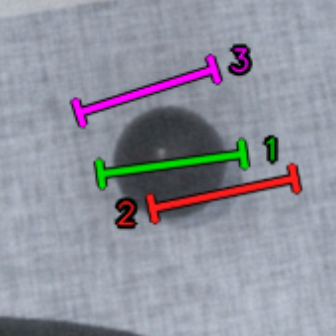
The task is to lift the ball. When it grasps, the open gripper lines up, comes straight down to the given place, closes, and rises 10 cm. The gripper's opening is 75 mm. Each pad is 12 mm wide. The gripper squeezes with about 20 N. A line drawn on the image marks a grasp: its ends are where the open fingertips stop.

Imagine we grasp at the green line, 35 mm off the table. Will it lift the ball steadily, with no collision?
Yes.
